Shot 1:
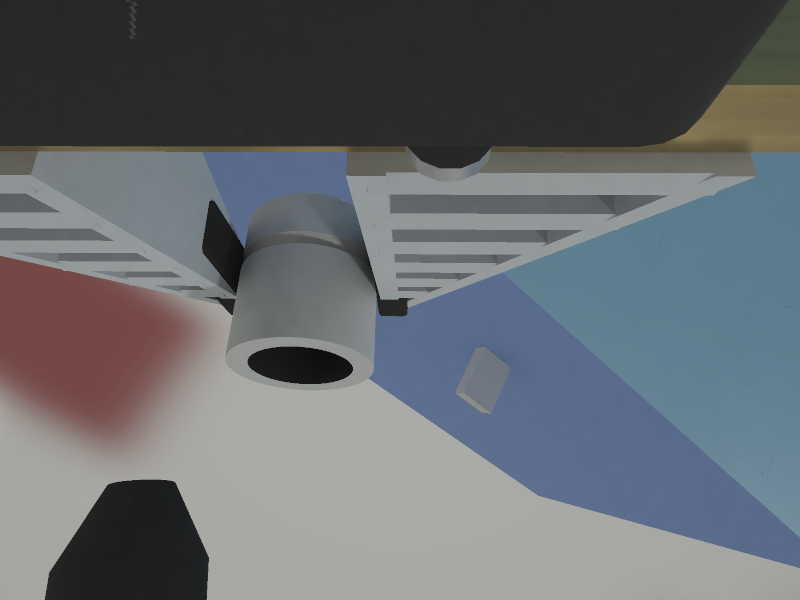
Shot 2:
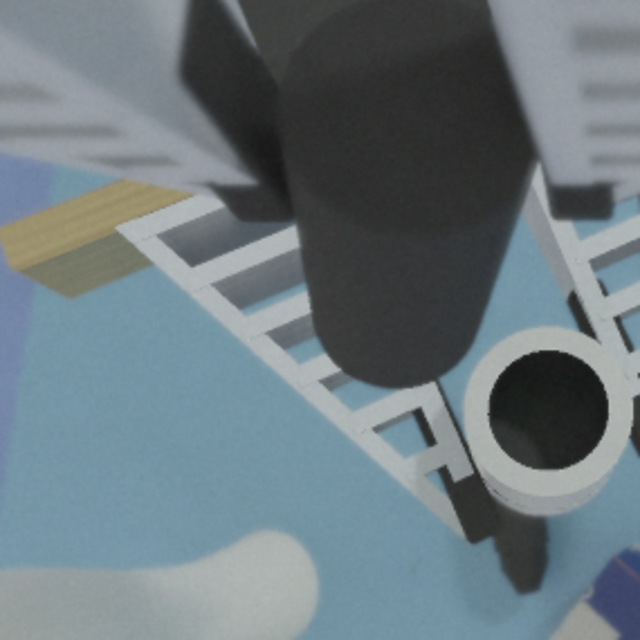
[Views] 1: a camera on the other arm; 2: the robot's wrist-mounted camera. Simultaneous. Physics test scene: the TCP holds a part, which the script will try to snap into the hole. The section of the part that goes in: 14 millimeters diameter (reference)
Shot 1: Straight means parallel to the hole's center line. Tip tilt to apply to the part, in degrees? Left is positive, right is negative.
-7°
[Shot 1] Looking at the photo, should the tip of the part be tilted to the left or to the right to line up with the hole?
To the right.
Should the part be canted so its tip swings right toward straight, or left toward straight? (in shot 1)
Right
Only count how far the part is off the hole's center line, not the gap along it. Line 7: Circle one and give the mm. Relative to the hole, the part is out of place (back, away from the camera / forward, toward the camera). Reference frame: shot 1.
Forward, toward the camera, 6.2 mm
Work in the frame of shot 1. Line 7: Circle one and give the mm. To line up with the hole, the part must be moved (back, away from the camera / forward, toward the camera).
Back, away from the camera, 6.2 mm
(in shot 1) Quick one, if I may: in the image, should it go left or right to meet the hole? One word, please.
right
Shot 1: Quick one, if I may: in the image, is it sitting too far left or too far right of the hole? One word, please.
left
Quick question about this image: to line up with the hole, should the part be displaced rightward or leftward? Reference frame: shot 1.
It should be displaced rightward.
